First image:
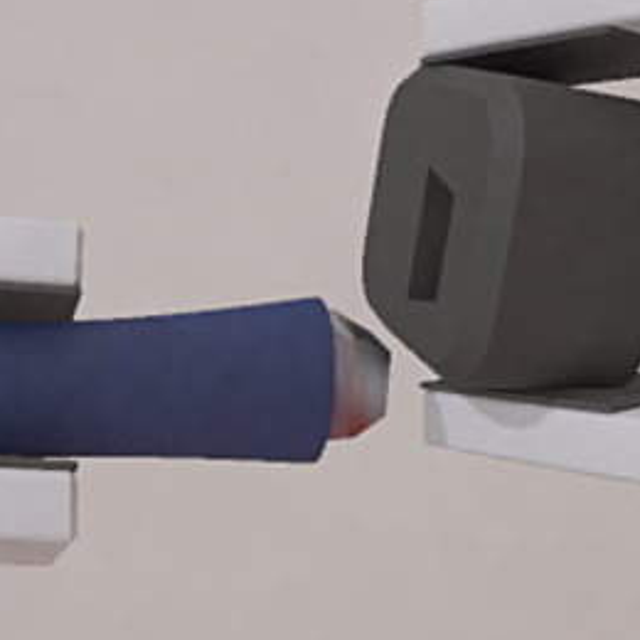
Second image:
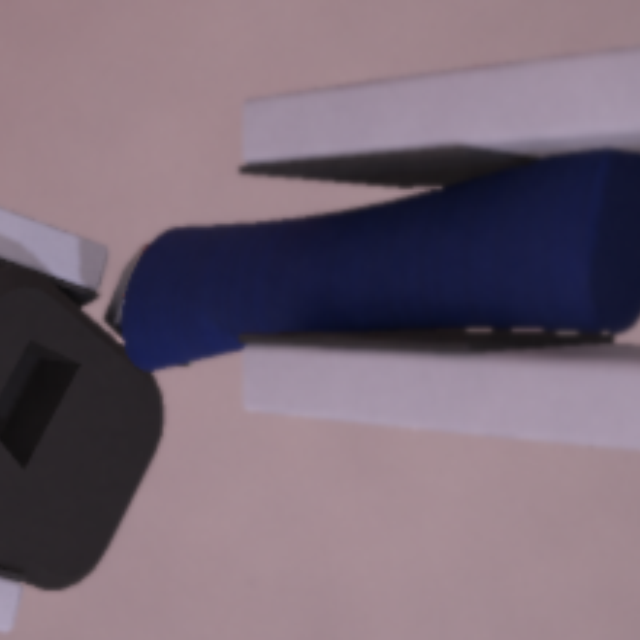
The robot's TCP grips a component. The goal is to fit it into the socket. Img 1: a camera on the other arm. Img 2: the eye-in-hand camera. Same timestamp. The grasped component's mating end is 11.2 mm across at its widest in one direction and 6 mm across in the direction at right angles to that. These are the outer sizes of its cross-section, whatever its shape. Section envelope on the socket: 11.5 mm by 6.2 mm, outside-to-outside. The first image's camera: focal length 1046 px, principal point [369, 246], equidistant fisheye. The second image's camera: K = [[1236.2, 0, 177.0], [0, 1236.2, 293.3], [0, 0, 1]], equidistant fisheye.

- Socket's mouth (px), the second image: [30, 398]
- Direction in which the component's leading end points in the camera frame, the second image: [-0.60, 0.09, 0.79]
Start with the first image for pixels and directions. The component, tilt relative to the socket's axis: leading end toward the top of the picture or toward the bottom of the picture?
Up
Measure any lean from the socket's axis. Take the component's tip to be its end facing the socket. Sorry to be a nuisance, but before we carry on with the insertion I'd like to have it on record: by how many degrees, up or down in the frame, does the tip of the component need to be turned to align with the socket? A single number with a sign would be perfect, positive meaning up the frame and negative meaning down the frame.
-4.6°
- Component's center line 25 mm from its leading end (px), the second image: [308, 276]
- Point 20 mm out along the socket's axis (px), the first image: [184, 216]
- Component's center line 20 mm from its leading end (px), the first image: [152, 387]
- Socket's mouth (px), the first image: [431, 241]
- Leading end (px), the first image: [378, 378]
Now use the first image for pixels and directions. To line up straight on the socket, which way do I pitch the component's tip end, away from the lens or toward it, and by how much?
Toward the lens, 7.4°
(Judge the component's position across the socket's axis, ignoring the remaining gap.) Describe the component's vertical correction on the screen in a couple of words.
Move it up
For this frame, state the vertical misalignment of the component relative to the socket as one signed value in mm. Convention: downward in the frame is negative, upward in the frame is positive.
-11.7 mm
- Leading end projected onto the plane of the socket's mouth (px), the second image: [122, 303]
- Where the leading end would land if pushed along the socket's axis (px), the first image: [388, 378]
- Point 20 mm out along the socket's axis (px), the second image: [180, 421]
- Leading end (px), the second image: [128, 303]
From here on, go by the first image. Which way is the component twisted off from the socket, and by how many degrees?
Counterclockwise, 4.6°
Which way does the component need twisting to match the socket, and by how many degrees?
Clockwise, 4.6°
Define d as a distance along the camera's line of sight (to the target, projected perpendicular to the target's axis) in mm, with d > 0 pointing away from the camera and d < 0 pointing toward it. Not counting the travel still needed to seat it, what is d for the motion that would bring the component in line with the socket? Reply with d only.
-7.2
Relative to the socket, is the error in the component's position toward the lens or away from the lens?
Away from the lens
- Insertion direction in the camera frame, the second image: [-0.68, -0.03, 0.74]
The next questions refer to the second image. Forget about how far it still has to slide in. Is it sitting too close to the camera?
No
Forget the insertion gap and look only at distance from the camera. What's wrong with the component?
Too far from the camera.
